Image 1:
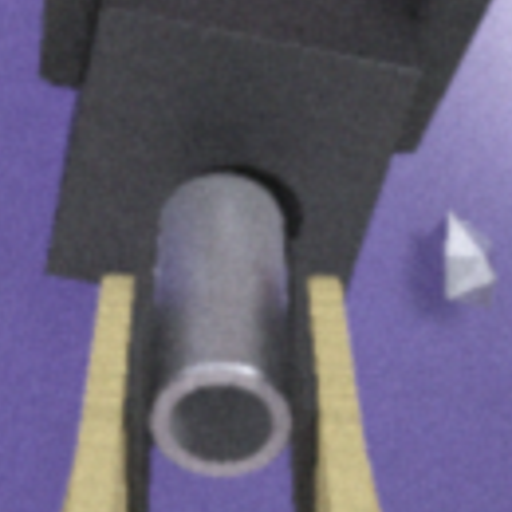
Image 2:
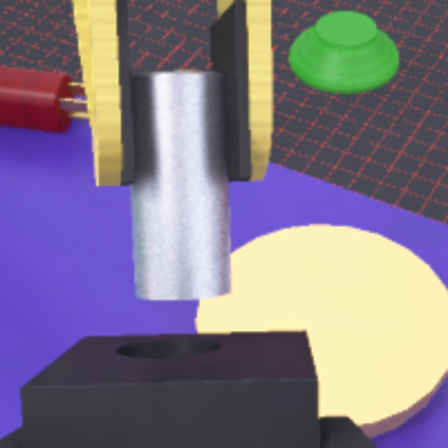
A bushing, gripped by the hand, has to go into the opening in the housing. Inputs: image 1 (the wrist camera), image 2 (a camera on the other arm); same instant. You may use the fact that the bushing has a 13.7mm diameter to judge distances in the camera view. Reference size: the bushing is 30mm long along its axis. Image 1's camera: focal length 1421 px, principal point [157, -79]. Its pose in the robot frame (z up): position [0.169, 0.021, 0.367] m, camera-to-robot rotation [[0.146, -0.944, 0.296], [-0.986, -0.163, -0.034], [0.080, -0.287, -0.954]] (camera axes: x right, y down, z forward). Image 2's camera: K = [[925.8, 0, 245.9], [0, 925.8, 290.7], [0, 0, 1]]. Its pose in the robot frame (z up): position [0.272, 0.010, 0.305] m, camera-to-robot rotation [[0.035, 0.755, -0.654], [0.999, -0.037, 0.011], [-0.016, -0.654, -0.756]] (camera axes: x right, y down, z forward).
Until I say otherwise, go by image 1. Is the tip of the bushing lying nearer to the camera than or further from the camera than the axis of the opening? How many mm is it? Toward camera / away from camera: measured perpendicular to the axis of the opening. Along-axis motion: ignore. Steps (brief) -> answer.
Image 1: tip at [220, 226], opening at [236, 219]
Image 2: tip at [184, 293], opening at [168, 348]
Let g be the gap along the axis, d the offset away from image 1's camera, and s the offset to the right in image 1
s ≈ -1.9 mm
In image 1 it looks 0.8 mm out along the axis: 0.6 g + 0.8 d + 0.01 s = 0.8
In image 2 it looks 7.7 mm out along the axis: 0.99 g + 0.17 d - 0.02 s = 7.7
Solving: g = 8.7 mm, d = -5.5 mm
Final answer: 5.5 mm nearer
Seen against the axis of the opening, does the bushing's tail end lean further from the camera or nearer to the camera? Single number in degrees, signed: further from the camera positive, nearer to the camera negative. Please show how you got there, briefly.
Tip at [220, 226]
30 mm back along its center line: [221, 421]
If it were straight, that would be at [220, 426]
The difference has a component of 5.4 px nearer to the camera
At about 8.09 px/mm, that's 5.4 / 8.09 = 0.7 mm
Its tail end leans asin(0.7 / 30) = 1° that way, so its tip points further from the camera
Final answer: -1
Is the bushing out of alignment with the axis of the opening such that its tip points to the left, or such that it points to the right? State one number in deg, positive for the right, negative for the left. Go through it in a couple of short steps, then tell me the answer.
Tip at [220, 226]
30 mm back along its center line: [221, 421]
If it were straight, that would be at [220, 426]
The difference has a component of 0.8 px to the right
At about 10.77 px/mm, that's 0.8 / 10.77 = 0.1 mm
Its tail end leans asin(0.1 / 30) = 0° that way
Final answer: 0
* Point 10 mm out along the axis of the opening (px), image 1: [237, 273]
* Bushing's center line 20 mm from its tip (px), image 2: [177, 151]
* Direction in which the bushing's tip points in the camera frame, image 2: [0.03, 0.99, 0.13]
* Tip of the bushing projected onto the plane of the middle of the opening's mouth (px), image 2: [186, 353]
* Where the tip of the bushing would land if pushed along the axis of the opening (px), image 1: [220, 180]
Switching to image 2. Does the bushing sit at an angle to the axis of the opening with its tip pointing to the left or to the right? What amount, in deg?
0°
